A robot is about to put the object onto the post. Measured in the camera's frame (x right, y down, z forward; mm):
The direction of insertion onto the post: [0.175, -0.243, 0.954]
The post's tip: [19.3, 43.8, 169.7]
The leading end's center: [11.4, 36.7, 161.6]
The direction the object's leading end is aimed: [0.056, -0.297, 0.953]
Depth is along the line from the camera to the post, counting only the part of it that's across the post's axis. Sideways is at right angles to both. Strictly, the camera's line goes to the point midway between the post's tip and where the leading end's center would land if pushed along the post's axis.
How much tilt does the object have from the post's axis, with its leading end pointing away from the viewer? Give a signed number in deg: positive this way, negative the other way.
-2.1
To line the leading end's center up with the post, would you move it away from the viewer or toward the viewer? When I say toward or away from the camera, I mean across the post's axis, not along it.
Away
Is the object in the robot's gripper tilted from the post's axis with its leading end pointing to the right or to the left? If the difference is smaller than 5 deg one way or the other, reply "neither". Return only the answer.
Left
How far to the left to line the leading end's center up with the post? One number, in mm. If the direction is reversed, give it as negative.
-7.9
